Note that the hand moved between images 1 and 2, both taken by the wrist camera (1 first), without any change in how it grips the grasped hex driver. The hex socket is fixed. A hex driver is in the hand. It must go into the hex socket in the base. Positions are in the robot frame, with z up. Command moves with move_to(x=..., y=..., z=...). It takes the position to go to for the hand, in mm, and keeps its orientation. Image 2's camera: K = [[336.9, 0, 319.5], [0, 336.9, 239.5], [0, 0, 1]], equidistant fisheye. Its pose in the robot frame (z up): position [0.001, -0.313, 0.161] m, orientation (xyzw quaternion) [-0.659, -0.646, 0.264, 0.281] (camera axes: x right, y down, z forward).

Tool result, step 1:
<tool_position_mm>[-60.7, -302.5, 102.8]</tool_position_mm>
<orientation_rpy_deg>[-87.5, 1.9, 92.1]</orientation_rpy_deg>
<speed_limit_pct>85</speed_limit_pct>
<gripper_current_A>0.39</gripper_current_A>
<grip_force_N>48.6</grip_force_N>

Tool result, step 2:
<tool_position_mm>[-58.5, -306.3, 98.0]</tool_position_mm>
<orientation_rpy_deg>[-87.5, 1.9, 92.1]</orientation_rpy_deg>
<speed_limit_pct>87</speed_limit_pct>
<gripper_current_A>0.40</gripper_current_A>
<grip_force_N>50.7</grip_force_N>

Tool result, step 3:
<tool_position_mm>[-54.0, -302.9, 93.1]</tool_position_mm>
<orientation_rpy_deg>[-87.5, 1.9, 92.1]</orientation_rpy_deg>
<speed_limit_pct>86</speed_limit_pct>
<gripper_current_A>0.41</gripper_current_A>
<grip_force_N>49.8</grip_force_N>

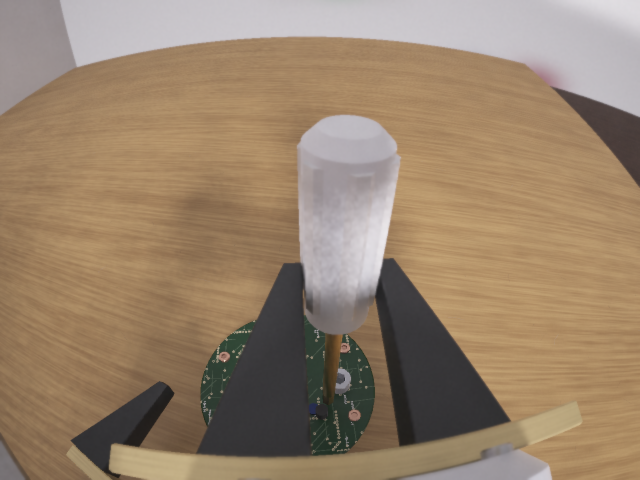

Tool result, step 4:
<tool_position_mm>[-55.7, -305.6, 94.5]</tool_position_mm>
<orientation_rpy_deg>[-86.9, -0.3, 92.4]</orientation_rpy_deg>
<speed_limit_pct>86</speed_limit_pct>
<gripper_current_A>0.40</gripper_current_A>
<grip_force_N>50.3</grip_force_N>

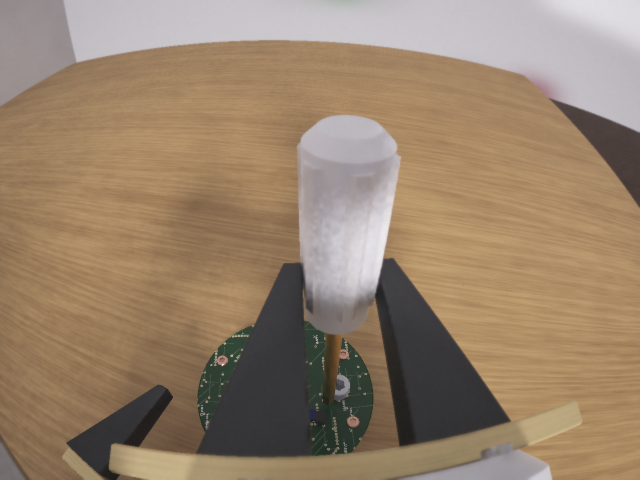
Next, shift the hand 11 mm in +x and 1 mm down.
move_to(x=-44.7, y=-305.6, z=93.5)
